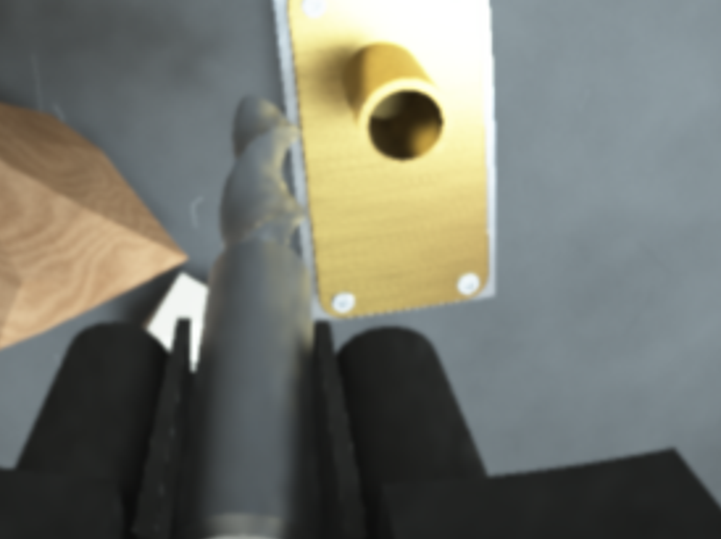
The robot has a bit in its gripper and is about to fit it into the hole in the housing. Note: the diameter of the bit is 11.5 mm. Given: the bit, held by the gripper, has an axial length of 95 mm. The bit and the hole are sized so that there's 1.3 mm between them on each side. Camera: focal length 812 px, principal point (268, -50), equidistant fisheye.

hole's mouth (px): (406, 125)
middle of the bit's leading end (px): (267, 118)
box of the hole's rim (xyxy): [367, 88, 444, 161]
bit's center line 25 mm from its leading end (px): (264, 179)
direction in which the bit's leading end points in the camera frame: [0.02, -0.16, 0.99]
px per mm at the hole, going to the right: 5.6
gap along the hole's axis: 1 mm
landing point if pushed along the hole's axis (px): (267, 116)
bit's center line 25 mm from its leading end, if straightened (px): (269, 176)

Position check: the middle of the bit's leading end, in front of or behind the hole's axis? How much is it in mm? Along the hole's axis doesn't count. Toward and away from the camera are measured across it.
in front, 9 mm

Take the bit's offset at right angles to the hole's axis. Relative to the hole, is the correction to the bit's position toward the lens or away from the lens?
Away from the lens

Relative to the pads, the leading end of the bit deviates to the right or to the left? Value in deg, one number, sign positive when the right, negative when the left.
1

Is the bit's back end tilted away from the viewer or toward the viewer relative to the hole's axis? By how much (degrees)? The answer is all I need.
away, 1 degree

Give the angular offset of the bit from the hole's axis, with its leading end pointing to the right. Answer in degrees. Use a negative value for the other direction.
2
